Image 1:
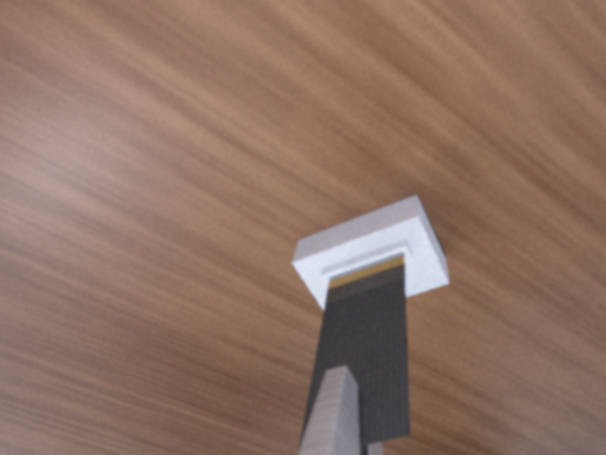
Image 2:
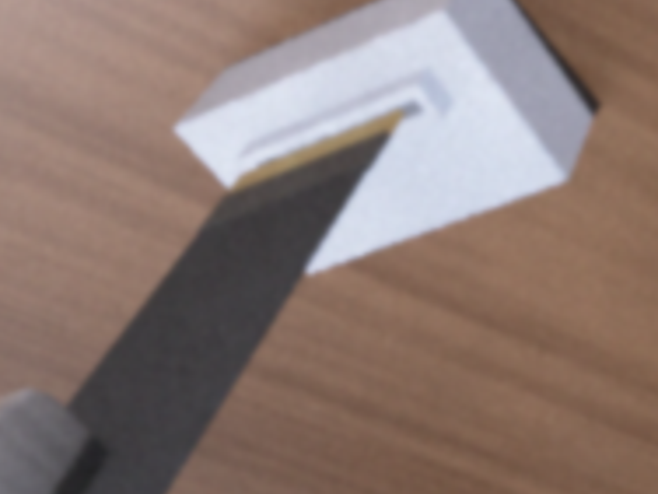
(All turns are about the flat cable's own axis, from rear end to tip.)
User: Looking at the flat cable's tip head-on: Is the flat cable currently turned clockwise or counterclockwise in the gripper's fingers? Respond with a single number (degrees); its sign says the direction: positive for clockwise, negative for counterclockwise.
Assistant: 4
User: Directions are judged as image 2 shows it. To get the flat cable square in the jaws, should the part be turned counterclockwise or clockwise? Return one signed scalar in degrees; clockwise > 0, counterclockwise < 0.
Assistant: 4
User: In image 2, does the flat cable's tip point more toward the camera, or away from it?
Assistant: away
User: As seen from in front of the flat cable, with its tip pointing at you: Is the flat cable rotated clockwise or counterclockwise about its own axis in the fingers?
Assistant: clockwise
